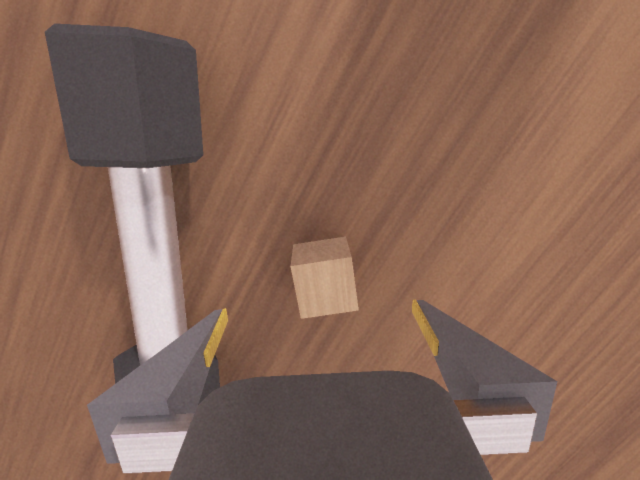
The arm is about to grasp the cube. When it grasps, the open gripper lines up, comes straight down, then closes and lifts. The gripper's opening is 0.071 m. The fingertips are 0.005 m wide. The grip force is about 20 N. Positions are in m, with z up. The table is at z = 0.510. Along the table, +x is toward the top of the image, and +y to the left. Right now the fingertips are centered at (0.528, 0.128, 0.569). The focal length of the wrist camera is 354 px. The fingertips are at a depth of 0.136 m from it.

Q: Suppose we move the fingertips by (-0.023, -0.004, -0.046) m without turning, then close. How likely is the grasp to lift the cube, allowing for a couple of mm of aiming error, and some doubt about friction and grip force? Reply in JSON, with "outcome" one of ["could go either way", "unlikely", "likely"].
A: {"outcome": "could go either way"}

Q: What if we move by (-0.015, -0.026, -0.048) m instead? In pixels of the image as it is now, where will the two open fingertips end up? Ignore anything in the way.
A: (299, 289) and (433, 283)

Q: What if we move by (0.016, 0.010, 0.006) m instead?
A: (189, 285) and (391, 276)

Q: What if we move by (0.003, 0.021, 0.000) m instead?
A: (170, 307) and (357, 298)
